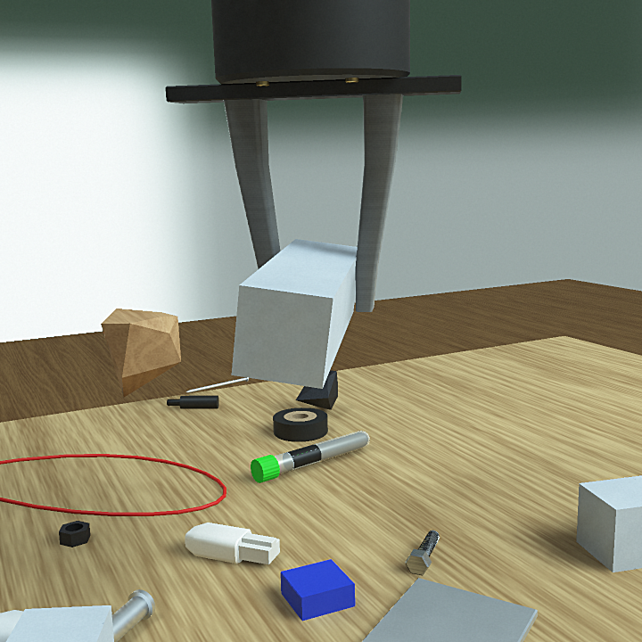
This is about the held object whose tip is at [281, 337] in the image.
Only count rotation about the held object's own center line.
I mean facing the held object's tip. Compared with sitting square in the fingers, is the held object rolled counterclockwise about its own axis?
no
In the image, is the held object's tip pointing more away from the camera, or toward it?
toward
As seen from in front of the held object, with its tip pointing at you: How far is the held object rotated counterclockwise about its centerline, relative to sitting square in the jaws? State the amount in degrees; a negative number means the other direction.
-8
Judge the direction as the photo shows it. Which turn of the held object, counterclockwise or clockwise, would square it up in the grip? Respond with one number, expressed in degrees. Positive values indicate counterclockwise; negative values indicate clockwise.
8
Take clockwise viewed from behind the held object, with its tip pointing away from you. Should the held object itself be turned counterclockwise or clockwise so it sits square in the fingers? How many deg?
clockwise, 8 deg
